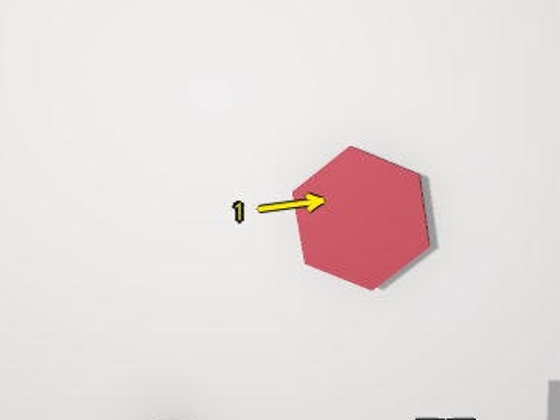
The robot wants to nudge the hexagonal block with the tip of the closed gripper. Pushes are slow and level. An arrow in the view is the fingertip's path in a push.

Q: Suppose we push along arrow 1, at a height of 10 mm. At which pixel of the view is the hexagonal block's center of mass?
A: (363, 218)

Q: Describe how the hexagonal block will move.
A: It slides, and turns clockwise by about 10° (seen from above).
